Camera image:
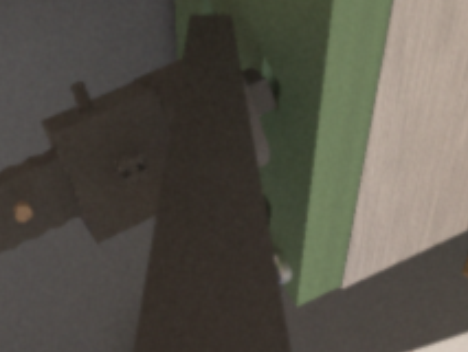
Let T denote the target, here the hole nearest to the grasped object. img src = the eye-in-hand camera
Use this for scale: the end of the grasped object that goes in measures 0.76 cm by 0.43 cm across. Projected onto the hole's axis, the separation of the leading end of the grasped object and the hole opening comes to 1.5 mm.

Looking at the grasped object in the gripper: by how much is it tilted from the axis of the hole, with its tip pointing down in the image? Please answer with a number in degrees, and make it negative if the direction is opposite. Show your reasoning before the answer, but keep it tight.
Tip at (266, 90)
30 mm back along its center line: (78, 175)
If it were straight, that would be at (73, 158)
The difference has a component of 18.4 px down in the image
At about 7.36 px/mm, that's 18.4 / 7.36 = 2.5 mm
Its tail end leans asin(2.5 / 30) = 5° that way, so its tip points up in the image
=> -5

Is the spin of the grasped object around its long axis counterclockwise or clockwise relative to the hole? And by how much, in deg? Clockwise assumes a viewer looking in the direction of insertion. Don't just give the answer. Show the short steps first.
Across its tip, its midline runs from (258, 67) to (273, 113)
Matched to the hole, that would run from (264, 72) to (267, 108)
So it's rolled about 32° counterclockwise
=> 32° counterclockwise

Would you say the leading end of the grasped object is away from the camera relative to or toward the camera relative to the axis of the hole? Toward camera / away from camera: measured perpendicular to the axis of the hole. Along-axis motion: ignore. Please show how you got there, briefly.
Tip at (266, 90), hole at (270, 88)
Gap along the axis ≈ 1.5 mm
Pushed straight in, it lands at (275, 87)
Its miss has a component of 4.3 px toward the camera
Scale that way ≈ 2.74 px/mm
Offset = 4.3 / 2.74 = 1.6 mm
=> Toward

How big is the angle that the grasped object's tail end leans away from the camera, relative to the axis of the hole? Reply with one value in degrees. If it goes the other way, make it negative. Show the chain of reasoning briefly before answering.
Tip at (266, 90)
30 mm back along its center line: (78, 175)
If it were straight, that would be at (73, 158)
The difference has a component of 2.4 px away from the camera
At about 1.13 px/mm, that's 2.4 / 1.13 = 2.1 mm
Its tail end leans asin(2.1 / 30) = 4° that way, so its tip points toward the camera
=> 4

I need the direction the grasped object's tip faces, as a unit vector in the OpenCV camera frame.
[0.88, -0.38, 0.28]
